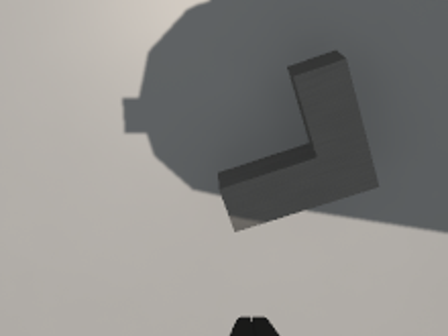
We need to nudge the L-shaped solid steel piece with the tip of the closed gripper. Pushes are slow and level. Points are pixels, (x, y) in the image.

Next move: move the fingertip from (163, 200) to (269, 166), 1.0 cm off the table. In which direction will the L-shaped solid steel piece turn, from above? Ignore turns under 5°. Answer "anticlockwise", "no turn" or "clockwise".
no turn
